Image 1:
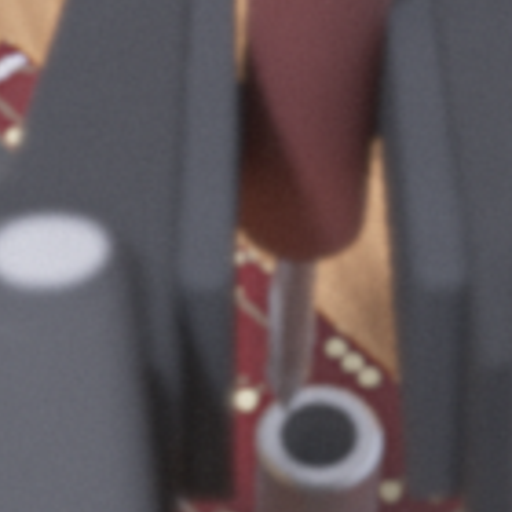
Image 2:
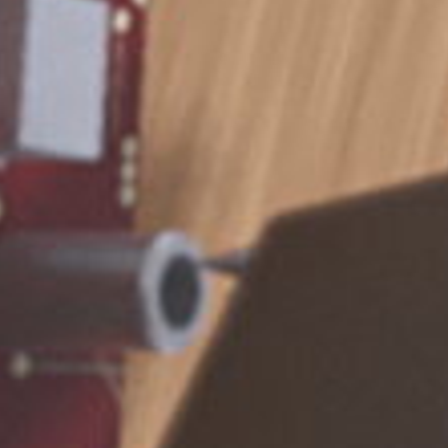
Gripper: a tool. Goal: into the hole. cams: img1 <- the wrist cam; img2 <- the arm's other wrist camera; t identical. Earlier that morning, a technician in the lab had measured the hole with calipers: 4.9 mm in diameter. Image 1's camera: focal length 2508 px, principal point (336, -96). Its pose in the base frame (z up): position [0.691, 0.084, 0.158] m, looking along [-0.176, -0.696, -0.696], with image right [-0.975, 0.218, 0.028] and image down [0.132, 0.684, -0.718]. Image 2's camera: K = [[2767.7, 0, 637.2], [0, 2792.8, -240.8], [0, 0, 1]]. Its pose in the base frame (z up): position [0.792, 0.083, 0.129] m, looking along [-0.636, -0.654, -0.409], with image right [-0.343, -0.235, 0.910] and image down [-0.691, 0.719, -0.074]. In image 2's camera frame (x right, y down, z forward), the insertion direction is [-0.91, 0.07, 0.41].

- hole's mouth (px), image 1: (319, 434)
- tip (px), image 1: (284, 410)
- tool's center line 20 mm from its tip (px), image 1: (302, 193)
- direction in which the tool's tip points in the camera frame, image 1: [-0.06, 0.73, 0.68]
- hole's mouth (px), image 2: (179, 292)
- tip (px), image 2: (197, 263)
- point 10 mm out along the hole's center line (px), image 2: (317, 292)
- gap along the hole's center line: 2.1 mm
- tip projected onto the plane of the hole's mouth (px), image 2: (169, 263)
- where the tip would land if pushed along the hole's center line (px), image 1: (283, 430)

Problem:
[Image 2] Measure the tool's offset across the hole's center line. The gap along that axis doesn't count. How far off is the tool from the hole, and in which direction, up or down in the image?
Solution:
1.7 mm up

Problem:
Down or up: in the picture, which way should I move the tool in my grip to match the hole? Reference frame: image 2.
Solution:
down

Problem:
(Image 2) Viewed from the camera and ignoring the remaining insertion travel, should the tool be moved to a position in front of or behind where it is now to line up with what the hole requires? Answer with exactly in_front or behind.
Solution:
behind

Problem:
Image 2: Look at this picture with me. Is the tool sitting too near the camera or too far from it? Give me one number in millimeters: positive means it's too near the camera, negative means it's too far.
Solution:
+1.3 mm
